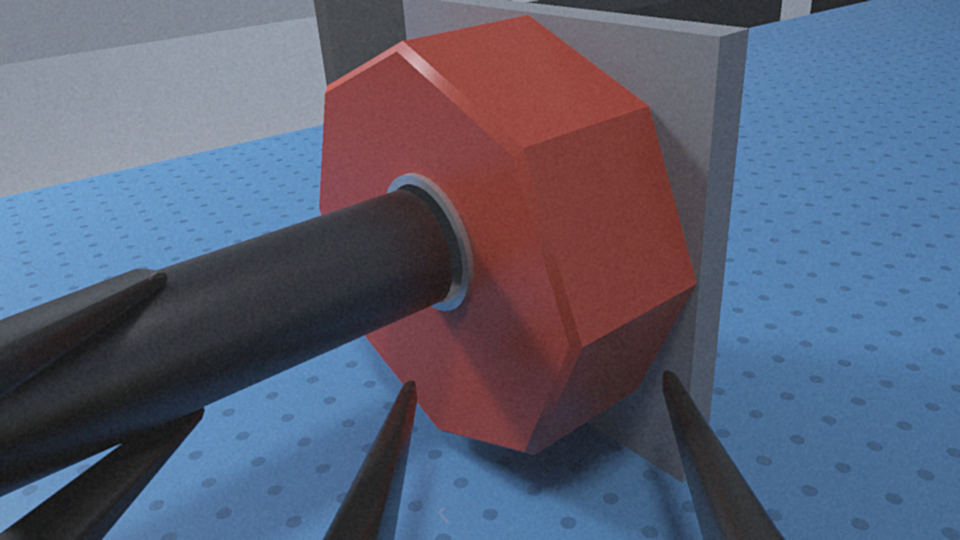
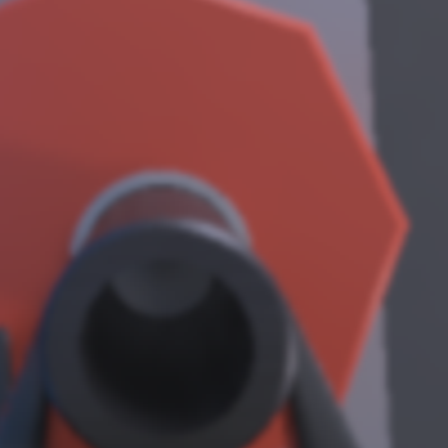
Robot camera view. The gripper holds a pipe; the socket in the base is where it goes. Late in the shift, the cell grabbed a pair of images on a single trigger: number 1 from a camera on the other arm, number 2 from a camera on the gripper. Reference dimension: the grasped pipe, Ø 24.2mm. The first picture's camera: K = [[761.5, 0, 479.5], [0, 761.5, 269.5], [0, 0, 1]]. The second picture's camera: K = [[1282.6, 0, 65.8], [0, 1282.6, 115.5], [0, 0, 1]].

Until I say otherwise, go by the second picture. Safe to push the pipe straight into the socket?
Yes. It's lined up and straight, so guide it straight in.
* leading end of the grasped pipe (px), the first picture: (415, 247)
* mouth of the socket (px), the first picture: (423, 244)
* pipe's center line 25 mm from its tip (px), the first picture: (304, 290)
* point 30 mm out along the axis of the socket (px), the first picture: (289, 296)
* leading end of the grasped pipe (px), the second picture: (161, 263)
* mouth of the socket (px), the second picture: (161, 262)
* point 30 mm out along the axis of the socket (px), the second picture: (162, 284)
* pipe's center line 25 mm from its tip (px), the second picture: (162, 281)
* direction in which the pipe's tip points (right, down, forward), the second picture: [0.07, 0.02, 1.00]
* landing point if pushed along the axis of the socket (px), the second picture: (161, 262)
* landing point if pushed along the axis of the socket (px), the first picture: (423, 244)
